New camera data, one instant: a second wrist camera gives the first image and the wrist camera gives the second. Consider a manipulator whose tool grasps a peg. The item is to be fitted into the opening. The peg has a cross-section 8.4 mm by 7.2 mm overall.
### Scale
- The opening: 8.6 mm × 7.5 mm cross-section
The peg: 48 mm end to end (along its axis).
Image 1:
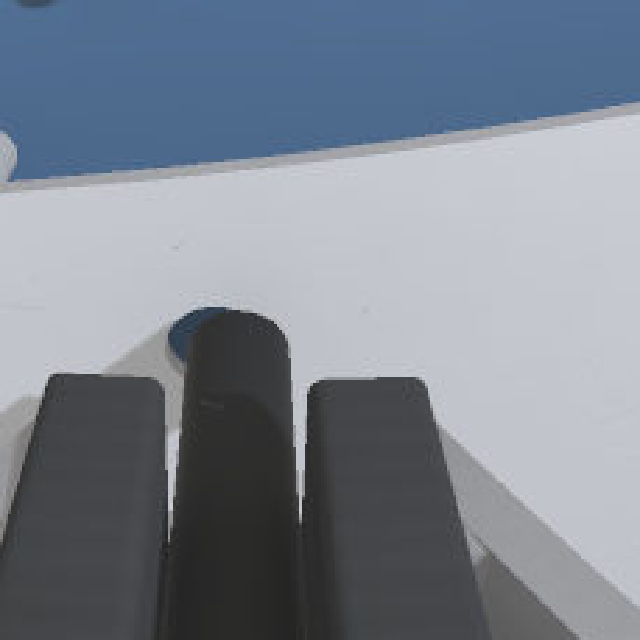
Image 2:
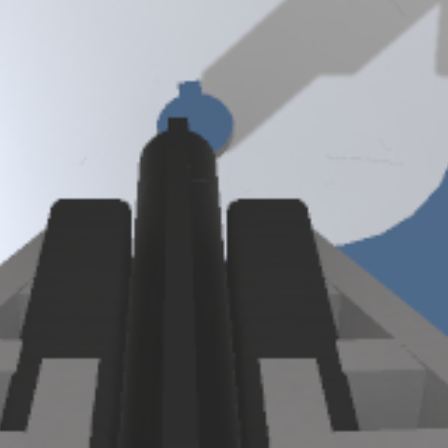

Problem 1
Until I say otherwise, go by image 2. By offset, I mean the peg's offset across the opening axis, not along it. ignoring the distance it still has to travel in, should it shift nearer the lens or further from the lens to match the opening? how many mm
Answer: nearer the lens, 2.1 mm

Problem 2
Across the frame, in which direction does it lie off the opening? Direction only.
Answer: left

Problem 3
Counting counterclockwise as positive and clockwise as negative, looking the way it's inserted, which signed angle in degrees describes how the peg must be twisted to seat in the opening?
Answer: 8°
